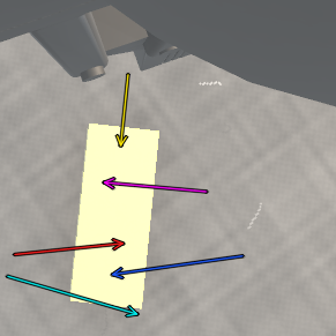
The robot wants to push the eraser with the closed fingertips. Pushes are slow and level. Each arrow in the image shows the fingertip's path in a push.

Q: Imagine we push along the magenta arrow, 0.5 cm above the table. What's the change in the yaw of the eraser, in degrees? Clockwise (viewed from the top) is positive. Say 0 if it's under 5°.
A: -41
